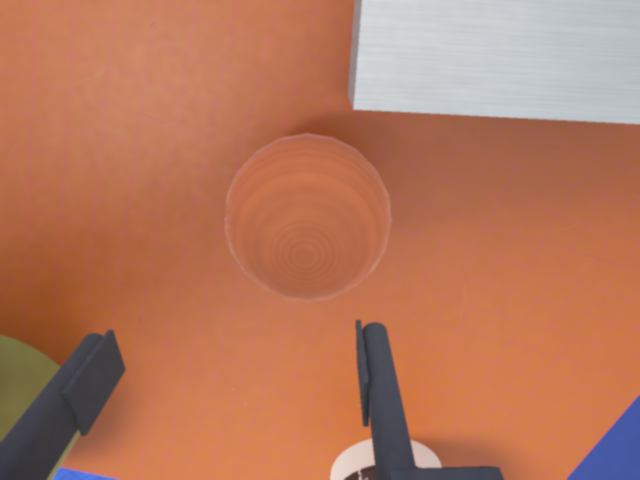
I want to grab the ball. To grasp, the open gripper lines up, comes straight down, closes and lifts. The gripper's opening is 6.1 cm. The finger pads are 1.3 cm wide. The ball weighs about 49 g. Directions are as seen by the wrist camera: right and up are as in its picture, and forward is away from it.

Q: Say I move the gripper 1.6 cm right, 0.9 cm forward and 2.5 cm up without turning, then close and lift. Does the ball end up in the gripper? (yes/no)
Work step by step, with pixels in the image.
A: Open fingertips: (193, 251) and (412, 242)
Their height above the table: 5.1 cm
Way in: clear.
The fingers overlap it by 0.3 cm from their tips.
They meet a corner or a slope.
That's too steep for friction to hold.
Answer: no

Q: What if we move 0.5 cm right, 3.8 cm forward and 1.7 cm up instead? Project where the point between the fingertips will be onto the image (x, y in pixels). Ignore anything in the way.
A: (273, 267)

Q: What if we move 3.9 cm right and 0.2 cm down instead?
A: (387, 353)

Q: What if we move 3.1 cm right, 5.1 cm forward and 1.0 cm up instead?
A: (344, 284)
